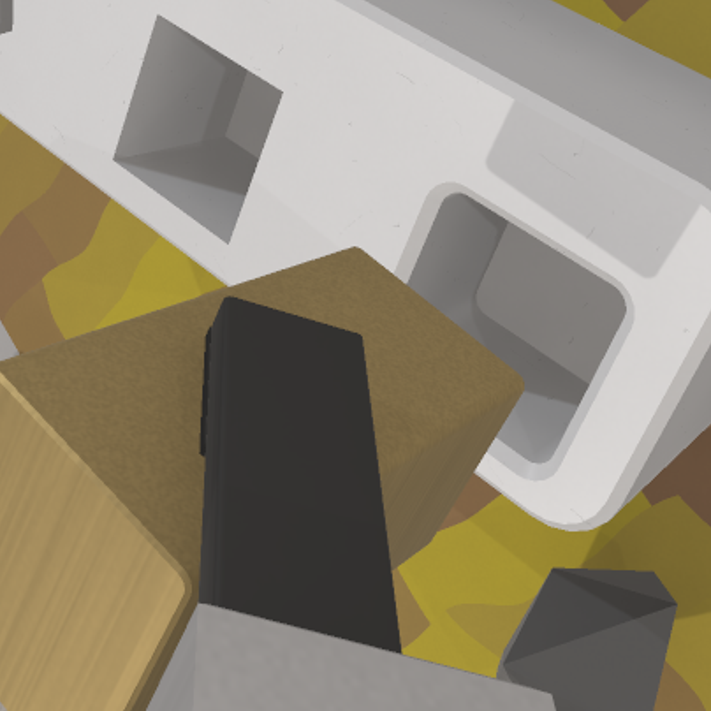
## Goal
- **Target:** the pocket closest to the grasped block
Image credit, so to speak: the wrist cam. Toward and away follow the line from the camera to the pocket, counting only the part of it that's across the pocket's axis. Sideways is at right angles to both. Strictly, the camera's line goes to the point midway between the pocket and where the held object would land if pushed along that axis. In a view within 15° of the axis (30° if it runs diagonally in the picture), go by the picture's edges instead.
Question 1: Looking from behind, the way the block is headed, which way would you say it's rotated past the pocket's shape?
Clockwise.
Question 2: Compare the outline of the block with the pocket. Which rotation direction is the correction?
Counterclockwise
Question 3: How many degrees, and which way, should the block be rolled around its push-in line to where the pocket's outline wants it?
4° counterclockwise.
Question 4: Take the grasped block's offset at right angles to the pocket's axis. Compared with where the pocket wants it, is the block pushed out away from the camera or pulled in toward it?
Pulled in
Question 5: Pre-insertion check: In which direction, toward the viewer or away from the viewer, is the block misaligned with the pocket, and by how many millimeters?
Toward the viewer, 3 mm
